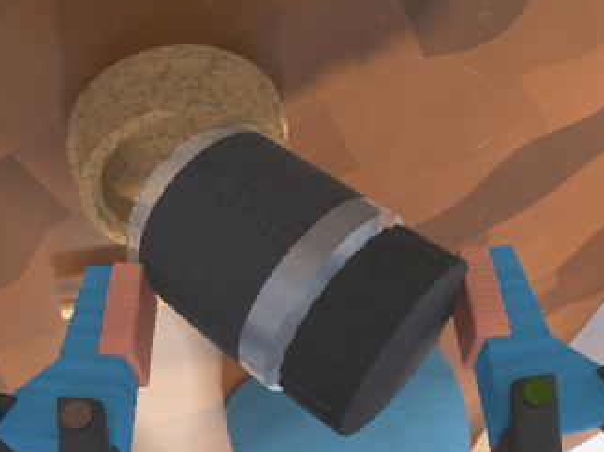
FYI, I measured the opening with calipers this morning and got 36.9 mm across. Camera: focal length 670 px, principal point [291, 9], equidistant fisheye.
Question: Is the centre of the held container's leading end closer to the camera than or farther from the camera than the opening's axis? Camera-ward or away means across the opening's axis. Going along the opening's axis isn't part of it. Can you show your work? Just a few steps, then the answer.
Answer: Leading end at [194, 201], opening at [188, 186]
Gap along the axis ≈ 12.7 mm
Pushed straight in, it lands at [183, 155]
Its miss has a component of 31.6 px closer to the camera
Scale that way ≈ 3.34 px/mm
Offset = 31.6 / 3.34 = 9.5 mm
Final answer: closer

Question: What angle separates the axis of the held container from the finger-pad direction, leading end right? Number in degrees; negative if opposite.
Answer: -47

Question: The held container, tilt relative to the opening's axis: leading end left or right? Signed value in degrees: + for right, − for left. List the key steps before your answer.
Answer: Leading end at [194, 201]
30 mm back along its center line: [318, 291]
If it were straight, that would be at [230, 337]
The difference has a component of 98.6 px right
At about 6.2 px/mm, that's 98.6 / 6.2 = 15.9 mm
Its rear end leans asin(15.9 / 30) = 32° that way, so its leading end points left
Final answer: -32
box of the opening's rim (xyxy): [101, 121, 273, 241]
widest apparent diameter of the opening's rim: 174 px
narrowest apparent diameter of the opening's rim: 117 px
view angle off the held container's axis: 57°
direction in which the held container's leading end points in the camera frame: [-0.75, -0.35, 0.56]
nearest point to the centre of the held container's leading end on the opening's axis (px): [200, 232]
